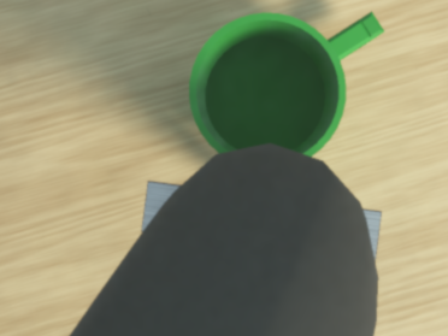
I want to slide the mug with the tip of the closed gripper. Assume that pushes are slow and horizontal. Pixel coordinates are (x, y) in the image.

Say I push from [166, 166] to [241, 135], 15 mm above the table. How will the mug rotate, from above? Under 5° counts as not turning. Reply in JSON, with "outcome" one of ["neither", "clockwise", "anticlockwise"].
{"outcome": "anticlockwise"}
